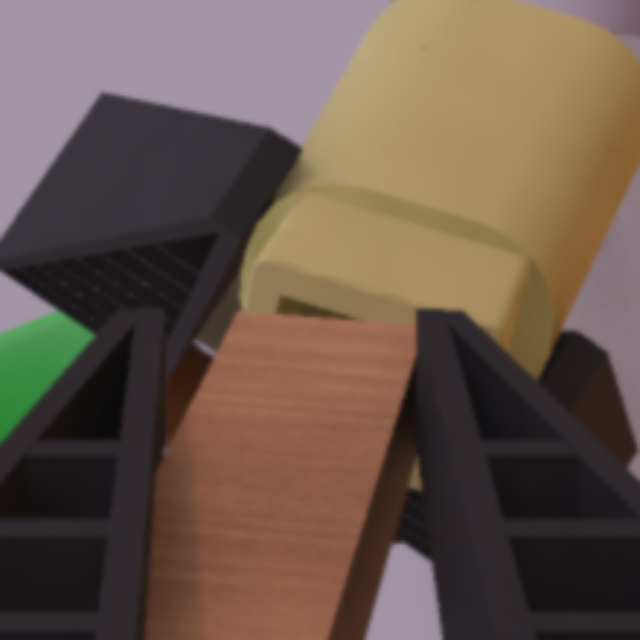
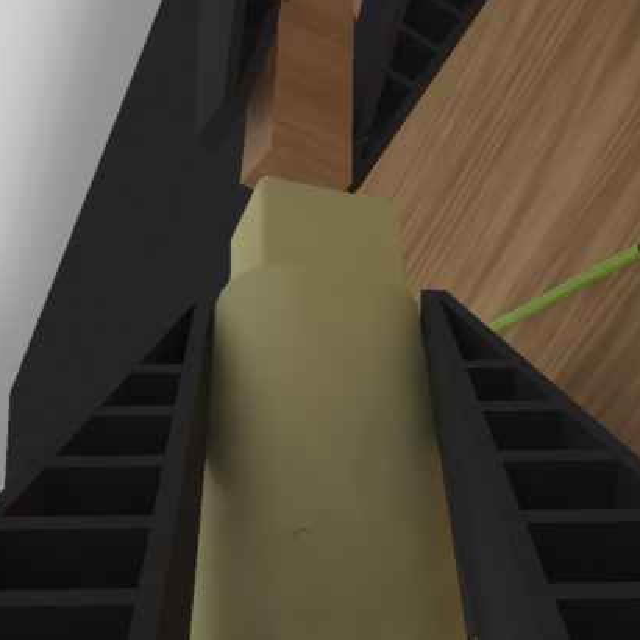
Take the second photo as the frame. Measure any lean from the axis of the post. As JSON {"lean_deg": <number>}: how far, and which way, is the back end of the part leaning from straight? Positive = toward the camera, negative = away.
{"lean_deg": -2}

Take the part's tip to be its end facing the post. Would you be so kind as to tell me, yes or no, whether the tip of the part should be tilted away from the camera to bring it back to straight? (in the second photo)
Yes

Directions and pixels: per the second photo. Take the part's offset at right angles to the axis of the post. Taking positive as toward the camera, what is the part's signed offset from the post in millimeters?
+4.8 mm

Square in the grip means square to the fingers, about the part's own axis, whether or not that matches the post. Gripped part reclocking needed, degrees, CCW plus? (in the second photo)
+18°

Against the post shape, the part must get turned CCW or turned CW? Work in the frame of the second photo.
CW

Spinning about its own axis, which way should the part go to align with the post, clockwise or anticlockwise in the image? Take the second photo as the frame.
It should go clockwise.

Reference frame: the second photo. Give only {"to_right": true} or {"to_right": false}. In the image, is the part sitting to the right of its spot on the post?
{"to_right": true}

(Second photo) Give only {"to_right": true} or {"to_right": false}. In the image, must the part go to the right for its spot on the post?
{"to_right": false}

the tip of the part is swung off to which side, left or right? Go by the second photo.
left

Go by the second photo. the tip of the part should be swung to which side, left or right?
right

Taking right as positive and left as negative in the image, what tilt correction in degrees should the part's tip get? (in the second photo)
3°
